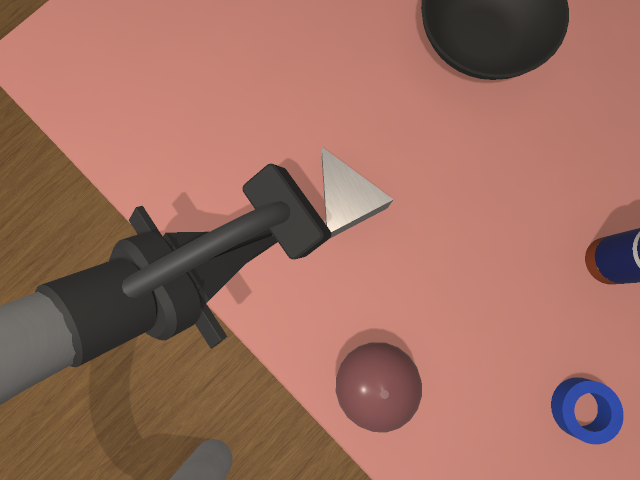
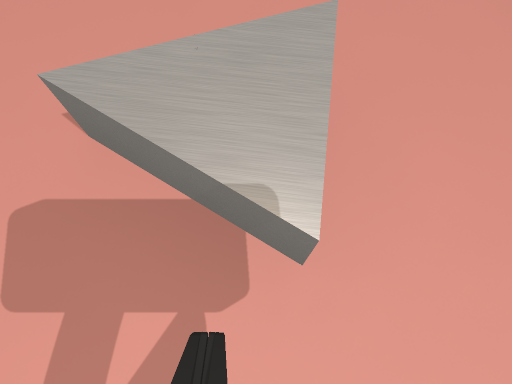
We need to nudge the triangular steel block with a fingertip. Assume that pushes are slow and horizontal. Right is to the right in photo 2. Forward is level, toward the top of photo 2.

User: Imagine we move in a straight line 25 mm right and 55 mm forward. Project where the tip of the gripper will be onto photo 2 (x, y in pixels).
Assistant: [314, 112]

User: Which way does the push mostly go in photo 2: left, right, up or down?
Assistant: up

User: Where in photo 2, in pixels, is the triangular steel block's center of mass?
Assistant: [233, 128]

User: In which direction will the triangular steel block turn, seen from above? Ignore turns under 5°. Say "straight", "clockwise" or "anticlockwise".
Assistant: anticlockwise
